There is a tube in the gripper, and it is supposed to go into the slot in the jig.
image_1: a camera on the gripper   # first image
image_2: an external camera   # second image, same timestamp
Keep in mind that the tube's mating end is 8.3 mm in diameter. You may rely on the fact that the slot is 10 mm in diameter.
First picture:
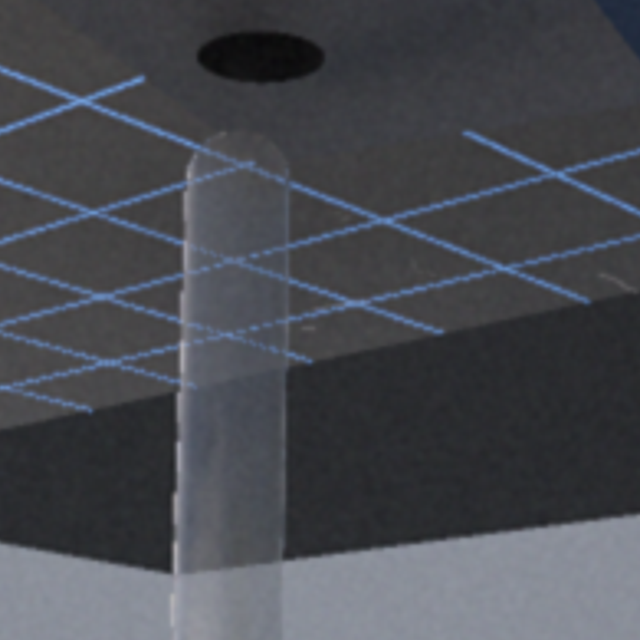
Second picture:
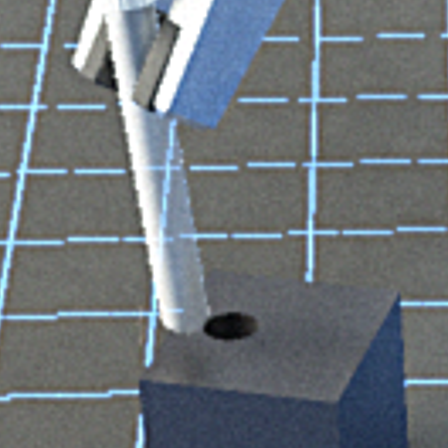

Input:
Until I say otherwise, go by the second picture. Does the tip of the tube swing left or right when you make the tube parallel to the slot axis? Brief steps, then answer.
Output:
Tip at (188, 329)
50 mm back along its center line: (144, 83)
If it were straight, that would be at (164, 74)
The difference has a component of 21.4 px left
At about 5.97 px/mm, that's 21.4 / 5.97 = 3.6 mm
Its tail end leans asin(3.6 / 50) = 4° that way, so its tip points right
So: left

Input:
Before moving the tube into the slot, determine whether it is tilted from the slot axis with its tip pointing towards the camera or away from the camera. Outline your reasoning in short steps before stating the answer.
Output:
If it were straight, the tube would be seen about 60° from end-on
It's seen about 57° from end-on
Its tail end leans 60 - 57 = 3° towards the camera, so its tip points away from the camera
So: away

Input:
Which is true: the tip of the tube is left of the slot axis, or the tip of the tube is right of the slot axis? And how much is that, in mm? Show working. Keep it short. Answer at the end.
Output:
Tip at (188, 329), slot at (231, 326)
Gap along the axis ≈ 2.7 mm
Pushed straight in, it lands at (189, 343)
Its miss has a component of 42.9 px left
Scale that way ≈ 5.64 px/mm
Offset = 42.9 / 5.64 = 7.6 mm
So: 7.6 mm left

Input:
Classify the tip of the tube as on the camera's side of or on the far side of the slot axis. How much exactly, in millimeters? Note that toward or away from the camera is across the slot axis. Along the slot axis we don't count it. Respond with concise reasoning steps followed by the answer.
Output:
The second picture: tip at (188, 329), slot at (231, 326)
The first picture: tip at (239, 133), slot at (260, 57)
Let g be the gap along the axis, d the offset away from the second picture's camera, and s the offset to the right in the second picture
s ≈ -7.6 mm
In the second picture it looks 0.0 mm out along the axis: 0.87 g + 0.5 d = 0.0
In the first picture it looks 6.1 mm out along the axis: 0.92 g - 0.27 d - 0.3 s = 6.1
Solving: g = 2.7 mm, d = -4.8 mm
So: 4.8 mm to the camera's side

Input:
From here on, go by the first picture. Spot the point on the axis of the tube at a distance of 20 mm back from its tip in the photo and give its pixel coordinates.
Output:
(233, 379)

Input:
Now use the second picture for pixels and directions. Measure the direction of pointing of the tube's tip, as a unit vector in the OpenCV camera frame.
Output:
[0.05, 0.78, 0.63]

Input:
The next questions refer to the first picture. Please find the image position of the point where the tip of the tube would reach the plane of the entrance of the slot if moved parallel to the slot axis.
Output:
(240, 101)
